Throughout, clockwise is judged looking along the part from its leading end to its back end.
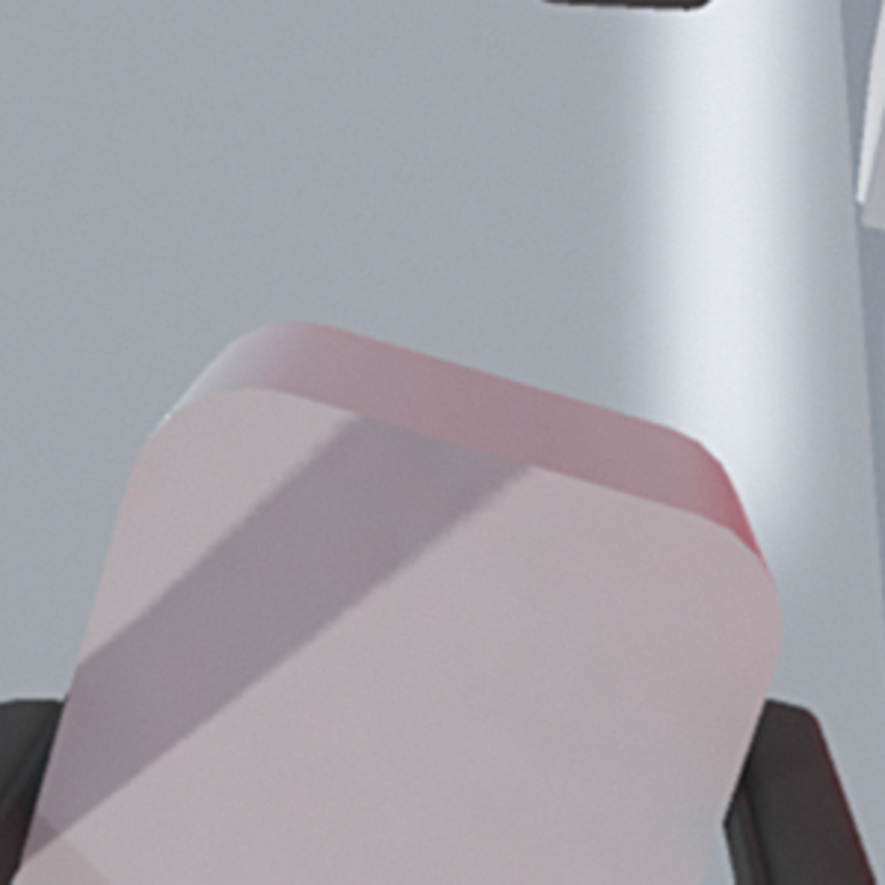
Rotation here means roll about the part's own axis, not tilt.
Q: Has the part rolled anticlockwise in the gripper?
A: yes
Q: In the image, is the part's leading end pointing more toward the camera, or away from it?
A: away
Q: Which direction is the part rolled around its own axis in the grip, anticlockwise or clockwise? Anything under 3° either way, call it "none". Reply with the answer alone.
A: anticlockwise
